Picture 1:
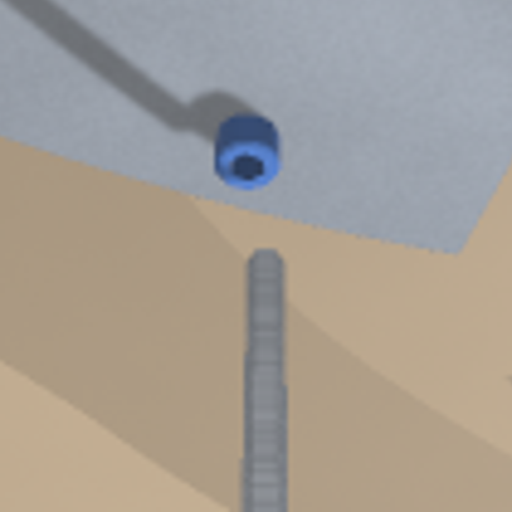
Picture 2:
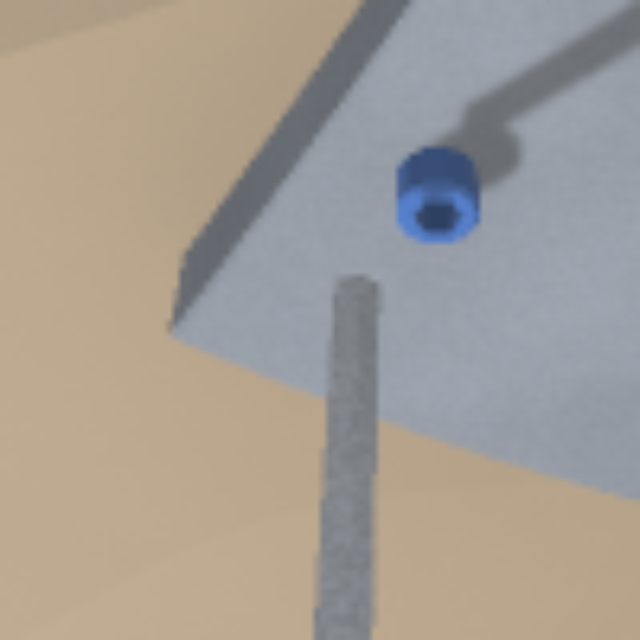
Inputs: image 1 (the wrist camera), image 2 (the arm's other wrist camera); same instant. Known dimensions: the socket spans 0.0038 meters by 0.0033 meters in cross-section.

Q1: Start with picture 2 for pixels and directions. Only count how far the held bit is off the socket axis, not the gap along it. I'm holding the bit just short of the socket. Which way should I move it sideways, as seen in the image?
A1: Right.
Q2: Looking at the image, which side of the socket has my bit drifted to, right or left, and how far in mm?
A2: Left, 5.9 mm
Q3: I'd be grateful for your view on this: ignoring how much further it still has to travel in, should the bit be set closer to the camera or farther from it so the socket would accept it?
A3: closer
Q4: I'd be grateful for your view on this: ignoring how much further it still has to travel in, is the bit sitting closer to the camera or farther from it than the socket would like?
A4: farther
